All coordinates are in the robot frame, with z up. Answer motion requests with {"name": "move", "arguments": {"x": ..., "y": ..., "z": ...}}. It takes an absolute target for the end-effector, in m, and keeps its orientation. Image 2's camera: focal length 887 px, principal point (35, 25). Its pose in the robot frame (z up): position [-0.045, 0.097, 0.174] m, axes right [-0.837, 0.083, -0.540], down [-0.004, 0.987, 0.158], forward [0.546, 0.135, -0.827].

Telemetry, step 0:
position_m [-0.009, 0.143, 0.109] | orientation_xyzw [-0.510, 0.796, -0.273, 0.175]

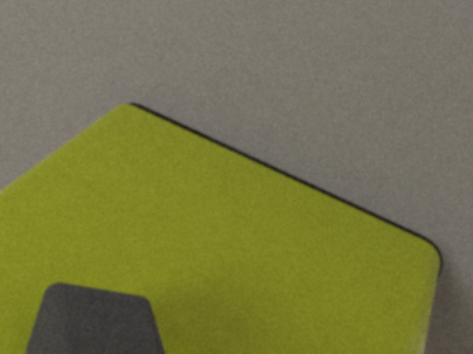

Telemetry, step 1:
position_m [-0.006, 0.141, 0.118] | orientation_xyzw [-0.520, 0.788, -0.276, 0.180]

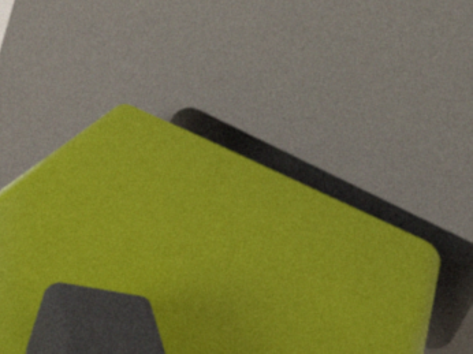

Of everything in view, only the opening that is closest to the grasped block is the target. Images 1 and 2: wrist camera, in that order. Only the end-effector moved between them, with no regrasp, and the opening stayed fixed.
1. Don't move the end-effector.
{"name": "move", "arguments": {"x": -0.006, "y": 0.141, "z": 0.118}}

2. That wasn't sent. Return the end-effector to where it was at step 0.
{"name": "move", "arguments": {"x": -0.009, "y": 0.143, "z": 0.109}}
